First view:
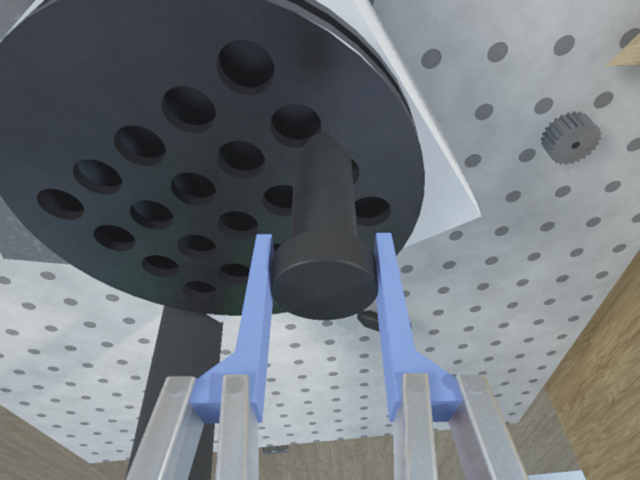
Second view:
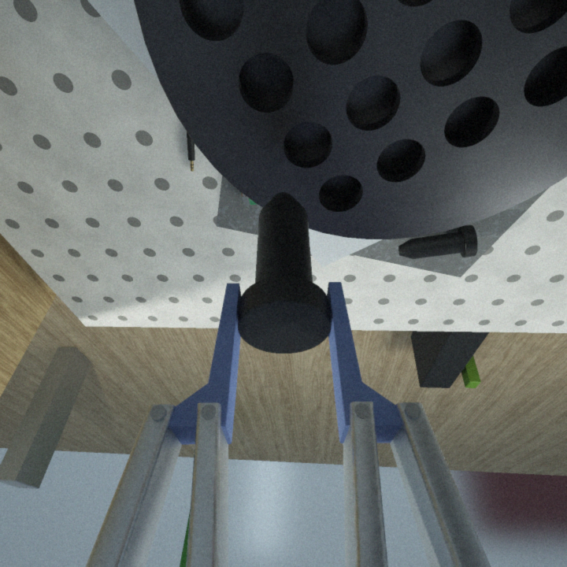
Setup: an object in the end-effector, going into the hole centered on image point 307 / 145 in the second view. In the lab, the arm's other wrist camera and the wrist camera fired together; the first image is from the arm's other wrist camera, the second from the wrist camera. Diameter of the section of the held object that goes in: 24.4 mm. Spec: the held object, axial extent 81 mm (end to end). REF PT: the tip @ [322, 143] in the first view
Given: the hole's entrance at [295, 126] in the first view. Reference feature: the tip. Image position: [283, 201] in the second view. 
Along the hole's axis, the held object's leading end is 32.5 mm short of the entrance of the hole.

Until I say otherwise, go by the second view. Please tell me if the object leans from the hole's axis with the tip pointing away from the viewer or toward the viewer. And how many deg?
0°
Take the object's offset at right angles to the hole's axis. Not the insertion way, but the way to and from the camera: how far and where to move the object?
12.3 mm closer to the camera
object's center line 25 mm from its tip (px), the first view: [323, 180]
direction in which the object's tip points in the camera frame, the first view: [0.00, -0.76, 0.66]
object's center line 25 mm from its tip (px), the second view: [283, 232]
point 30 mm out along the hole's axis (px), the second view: [310, 176]
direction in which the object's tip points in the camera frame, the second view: [0.00, -0.76, 0.65]
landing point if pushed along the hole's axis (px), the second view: [282, 167]
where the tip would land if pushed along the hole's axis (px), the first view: [322, 104]
